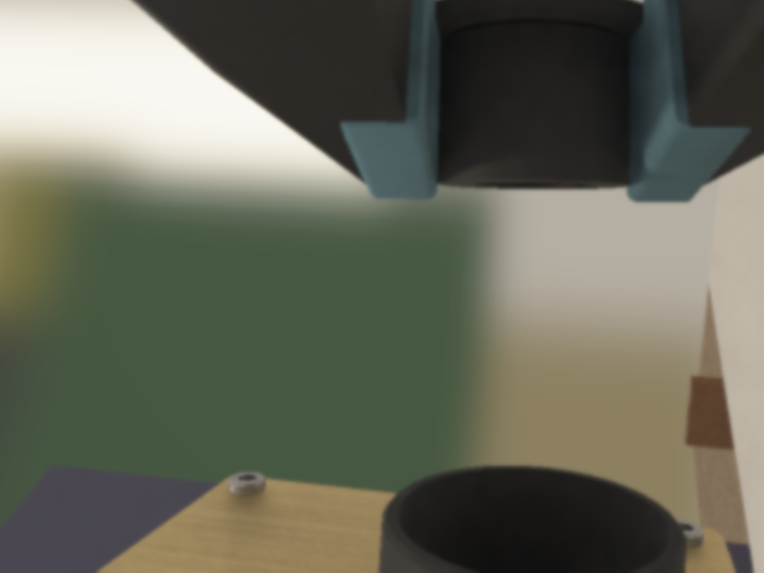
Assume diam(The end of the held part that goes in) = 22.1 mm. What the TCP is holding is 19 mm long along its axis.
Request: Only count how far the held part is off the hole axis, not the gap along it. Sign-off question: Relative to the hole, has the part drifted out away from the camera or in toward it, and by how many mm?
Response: Out away from the camera, 15 mm

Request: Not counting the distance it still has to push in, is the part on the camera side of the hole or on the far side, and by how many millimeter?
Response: On the far side, 15 mm.

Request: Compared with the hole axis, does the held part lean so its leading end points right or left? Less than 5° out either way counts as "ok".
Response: ok

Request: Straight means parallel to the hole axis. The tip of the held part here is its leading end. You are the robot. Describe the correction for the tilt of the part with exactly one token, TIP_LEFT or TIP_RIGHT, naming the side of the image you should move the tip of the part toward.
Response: TIP_LEFT

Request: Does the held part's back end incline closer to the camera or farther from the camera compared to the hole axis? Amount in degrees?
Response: 1.9° farther

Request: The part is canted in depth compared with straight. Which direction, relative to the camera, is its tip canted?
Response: Toward the camera

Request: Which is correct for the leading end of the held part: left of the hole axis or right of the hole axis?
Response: left

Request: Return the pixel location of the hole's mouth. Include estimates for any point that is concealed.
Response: [532, 515]

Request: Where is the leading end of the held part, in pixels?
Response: [532, 185]

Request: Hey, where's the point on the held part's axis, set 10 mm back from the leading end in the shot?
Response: [533, 99]

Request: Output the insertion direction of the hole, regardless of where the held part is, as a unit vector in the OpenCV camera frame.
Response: [-0.06, 1.00, -0.08]

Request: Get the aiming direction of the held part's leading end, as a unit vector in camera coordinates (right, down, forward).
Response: [-0.01, 0.99, -0.12]

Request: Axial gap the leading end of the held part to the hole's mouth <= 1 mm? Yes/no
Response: no

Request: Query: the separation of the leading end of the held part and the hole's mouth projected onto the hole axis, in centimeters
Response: 3.1

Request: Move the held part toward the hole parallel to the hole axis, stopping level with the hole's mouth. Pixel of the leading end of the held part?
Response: [518, 459]

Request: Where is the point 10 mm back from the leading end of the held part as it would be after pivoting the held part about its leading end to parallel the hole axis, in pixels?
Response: [537, 99]
